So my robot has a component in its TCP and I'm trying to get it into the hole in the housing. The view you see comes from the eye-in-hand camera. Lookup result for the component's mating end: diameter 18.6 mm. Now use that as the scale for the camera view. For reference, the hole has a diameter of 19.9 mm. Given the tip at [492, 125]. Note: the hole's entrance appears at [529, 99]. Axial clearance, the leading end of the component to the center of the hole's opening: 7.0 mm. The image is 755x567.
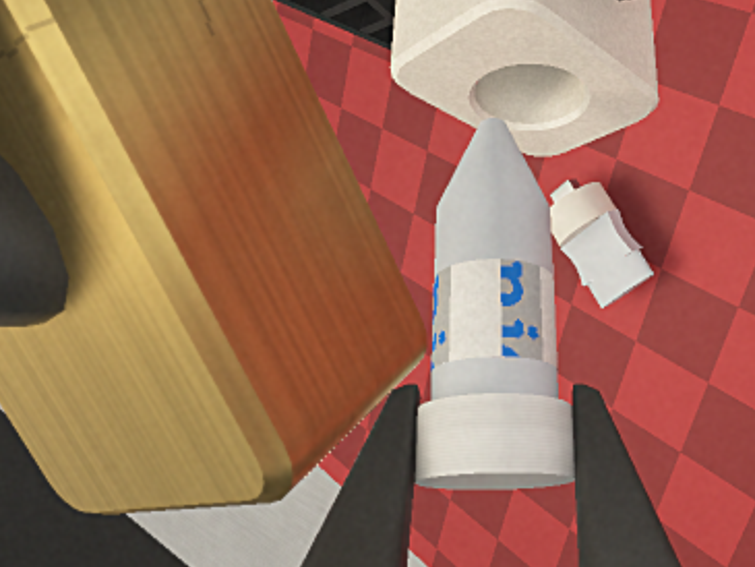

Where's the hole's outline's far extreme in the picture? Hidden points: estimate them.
[528, 128]
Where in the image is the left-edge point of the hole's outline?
[474, 99]
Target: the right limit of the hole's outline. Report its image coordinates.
[584, 100]
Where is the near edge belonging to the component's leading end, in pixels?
[492, 117]
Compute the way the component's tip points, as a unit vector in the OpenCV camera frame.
[-0.02, -0.91, 0.42]
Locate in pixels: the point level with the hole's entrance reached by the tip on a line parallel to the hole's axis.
[493, 91]
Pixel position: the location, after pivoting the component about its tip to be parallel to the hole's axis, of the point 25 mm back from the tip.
[490, 260]
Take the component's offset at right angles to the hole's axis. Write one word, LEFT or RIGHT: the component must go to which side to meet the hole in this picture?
RIGHT
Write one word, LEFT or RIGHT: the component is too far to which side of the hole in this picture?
LEFT
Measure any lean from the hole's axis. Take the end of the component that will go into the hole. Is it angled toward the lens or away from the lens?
Away from the lens
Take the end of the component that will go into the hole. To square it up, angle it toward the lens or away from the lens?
Toward the lens
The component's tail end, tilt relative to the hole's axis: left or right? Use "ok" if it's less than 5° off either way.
ok
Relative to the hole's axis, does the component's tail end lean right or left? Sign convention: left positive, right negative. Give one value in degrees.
-1
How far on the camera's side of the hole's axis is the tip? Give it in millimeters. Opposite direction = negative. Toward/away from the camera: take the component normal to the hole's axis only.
+3
